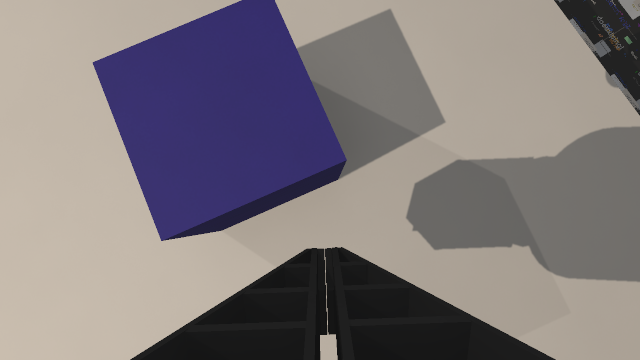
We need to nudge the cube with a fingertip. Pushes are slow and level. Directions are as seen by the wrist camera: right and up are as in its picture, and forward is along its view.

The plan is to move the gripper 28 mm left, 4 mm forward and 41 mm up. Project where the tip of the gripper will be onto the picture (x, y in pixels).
(244, 147)

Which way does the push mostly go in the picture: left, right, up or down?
up

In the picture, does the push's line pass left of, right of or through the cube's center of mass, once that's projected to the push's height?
Through it

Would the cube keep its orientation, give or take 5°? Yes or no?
Yes

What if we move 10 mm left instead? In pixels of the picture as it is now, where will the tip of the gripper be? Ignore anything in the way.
(295, 268)

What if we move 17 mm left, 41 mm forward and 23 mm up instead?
(286, 194)

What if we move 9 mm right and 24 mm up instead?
(352, 196)

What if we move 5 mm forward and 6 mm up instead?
(325, 248)

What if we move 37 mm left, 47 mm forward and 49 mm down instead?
(244, 345)

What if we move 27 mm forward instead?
(324, 251)

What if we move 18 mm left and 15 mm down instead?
(270, 314)
